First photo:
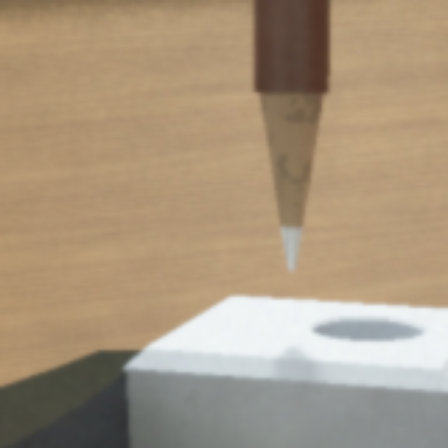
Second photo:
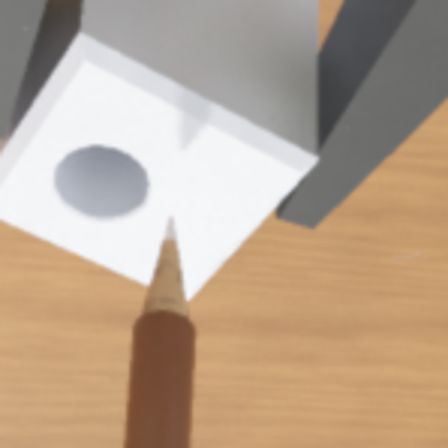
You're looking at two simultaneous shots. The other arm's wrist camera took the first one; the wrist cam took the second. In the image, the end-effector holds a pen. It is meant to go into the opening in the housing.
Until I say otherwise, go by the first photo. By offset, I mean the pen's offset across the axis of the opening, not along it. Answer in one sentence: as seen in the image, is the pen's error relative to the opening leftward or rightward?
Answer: Its error is leftward.
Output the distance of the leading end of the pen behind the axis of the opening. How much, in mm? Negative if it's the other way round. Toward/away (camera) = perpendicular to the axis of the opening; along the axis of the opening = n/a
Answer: -5
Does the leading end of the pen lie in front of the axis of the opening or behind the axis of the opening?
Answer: in front
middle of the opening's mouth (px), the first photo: (368, 328)
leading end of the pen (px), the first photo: (291, 269)
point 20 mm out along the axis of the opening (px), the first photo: (371, 156)
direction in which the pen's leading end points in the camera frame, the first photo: [-0.02, 0.95, 0.30]
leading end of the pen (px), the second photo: (171, 217)
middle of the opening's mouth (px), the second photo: (101, 184)
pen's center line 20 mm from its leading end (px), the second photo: (164, 336)
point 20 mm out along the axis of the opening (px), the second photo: (90, 298)
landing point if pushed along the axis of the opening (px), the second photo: (174, 174)
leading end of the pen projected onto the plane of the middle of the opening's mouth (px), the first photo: (291, 337)
